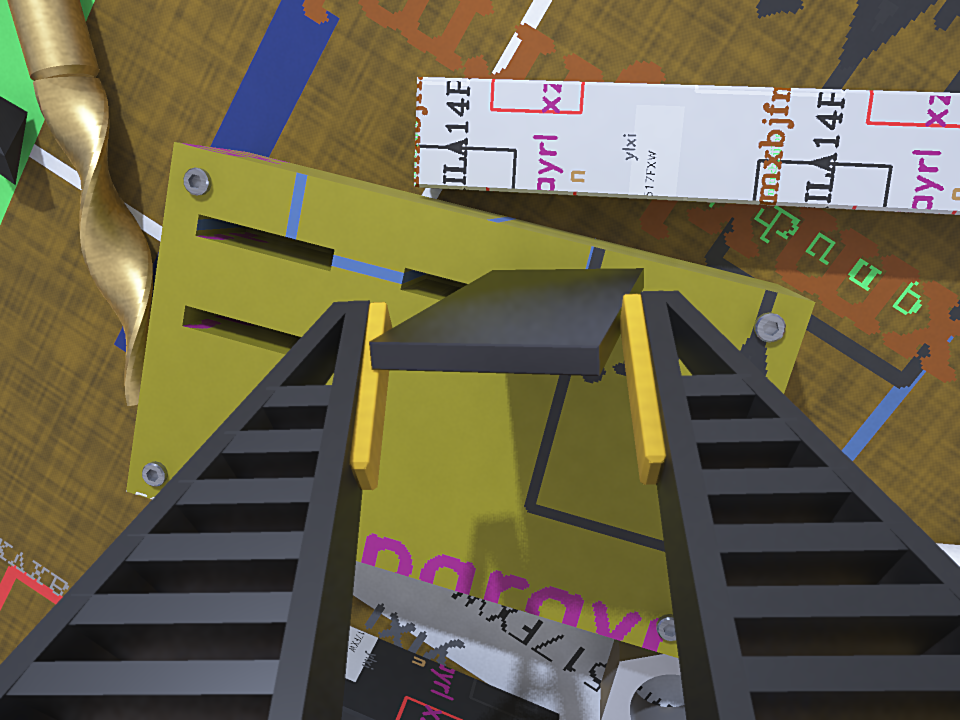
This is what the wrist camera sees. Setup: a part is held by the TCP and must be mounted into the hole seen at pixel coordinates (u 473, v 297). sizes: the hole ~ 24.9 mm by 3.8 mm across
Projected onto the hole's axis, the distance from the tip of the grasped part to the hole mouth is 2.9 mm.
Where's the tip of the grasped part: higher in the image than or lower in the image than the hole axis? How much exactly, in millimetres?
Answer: higher, 3.6 mm
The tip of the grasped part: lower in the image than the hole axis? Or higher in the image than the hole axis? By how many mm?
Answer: higher, 3.6 mm
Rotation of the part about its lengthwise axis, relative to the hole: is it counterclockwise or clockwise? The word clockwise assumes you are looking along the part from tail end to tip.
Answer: counterclockwise
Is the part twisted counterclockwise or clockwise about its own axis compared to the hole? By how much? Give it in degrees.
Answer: counterclockwise, 16 degrees
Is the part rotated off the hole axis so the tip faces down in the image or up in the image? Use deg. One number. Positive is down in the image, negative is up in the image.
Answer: -4
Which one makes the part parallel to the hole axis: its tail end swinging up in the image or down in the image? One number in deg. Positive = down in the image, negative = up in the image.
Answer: -4
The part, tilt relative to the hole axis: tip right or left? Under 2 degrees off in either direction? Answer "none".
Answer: right
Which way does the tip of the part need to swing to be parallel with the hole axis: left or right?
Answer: left
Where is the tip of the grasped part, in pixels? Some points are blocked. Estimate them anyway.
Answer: [566, 278]
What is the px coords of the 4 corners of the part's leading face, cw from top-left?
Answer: [492, 269], [643, 267], [643, 287], [493, 288]
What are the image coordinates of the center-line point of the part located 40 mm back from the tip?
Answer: [501, 338]
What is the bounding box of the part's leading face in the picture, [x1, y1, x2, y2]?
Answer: [492, 267, 643, 288]
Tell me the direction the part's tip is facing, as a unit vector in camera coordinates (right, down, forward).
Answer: [0.29, -0.26, 0.92]
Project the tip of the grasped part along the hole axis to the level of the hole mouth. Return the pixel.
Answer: [567, 276]
